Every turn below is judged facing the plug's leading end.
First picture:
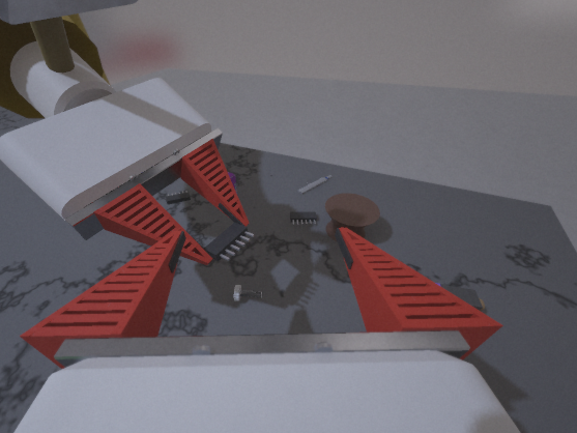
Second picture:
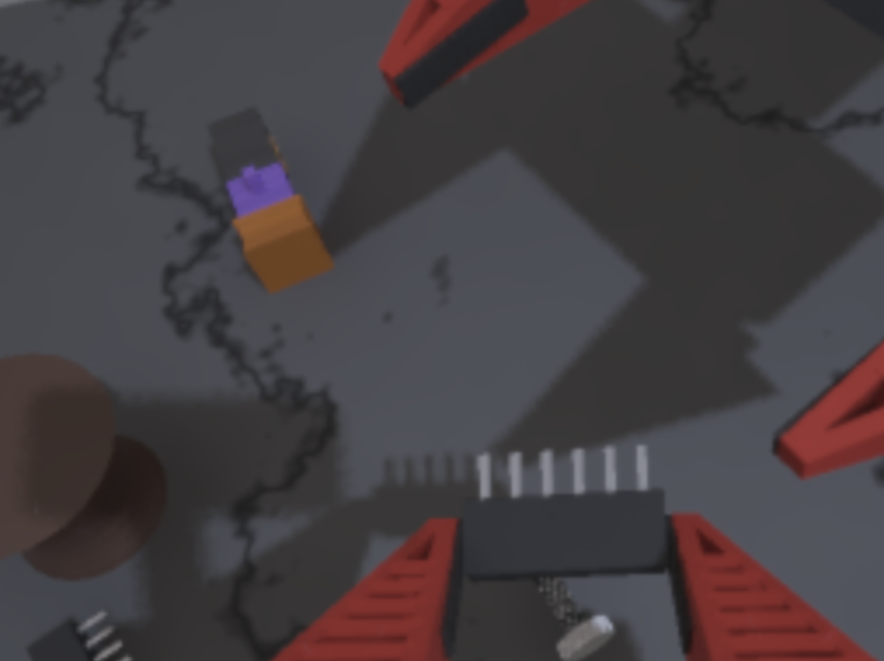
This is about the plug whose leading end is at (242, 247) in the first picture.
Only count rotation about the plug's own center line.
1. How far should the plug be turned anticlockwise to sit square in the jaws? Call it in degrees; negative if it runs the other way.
4
